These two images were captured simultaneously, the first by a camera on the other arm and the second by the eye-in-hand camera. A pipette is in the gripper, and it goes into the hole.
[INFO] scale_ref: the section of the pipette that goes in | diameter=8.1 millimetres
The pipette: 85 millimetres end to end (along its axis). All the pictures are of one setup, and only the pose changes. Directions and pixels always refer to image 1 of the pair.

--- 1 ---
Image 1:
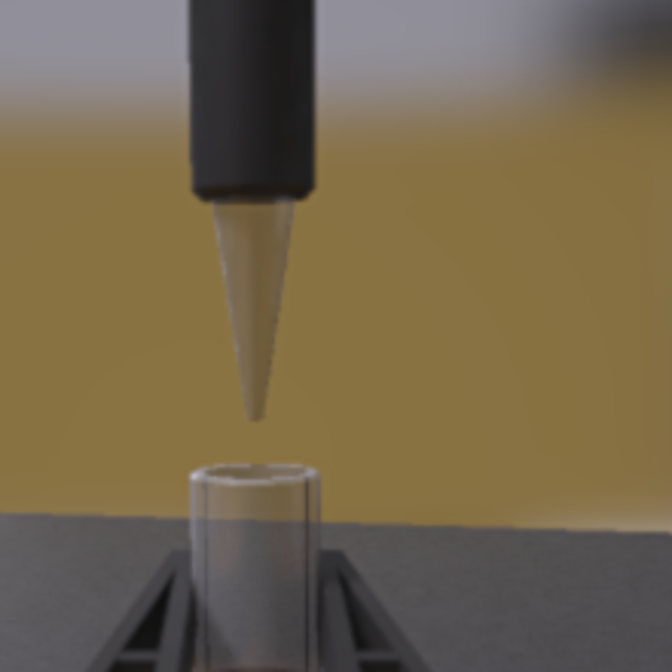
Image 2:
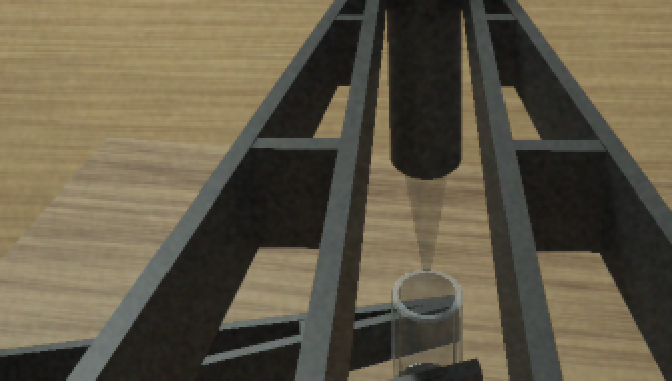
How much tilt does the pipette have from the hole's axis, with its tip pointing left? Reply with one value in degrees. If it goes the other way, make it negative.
0

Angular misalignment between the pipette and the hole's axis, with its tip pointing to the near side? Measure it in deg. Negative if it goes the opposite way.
0

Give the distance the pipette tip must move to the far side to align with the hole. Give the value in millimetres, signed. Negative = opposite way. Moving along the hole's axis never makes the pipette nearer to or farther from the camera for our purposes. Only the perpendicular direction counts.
0.0

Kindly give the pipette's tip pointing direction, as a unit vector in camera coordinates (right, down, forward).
[0.01, 0.99, 0.15]

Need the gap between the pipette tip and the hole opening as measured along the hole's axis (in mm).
5.2

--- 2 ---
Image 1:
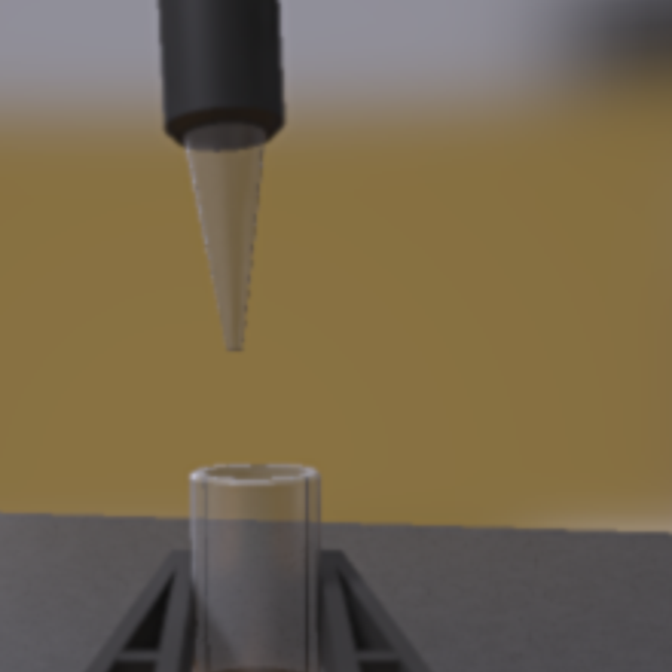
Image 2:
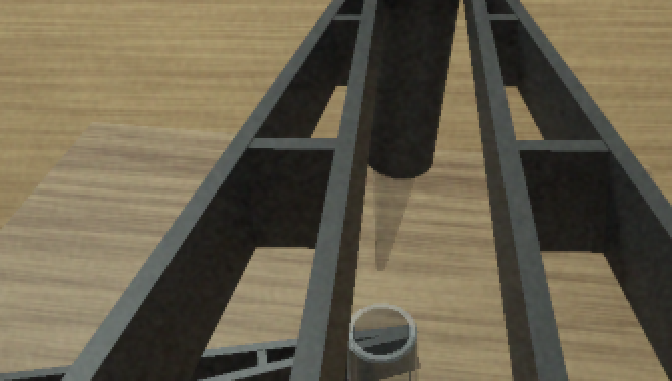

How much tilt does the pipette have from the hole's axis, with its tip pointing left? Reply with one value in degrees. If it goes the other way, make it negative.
-2

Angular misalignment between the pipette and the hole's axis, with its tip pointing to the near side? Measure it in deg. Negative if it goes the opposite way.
10

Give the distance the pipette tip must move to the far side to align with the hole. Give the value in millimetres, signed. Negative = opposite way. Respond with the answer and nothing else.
-0.4

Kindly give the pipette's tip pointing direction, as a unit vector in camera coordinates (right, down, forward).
[0.04, 1.00, -0.02]

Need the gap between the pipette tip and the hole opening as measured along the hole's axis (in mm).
12.1
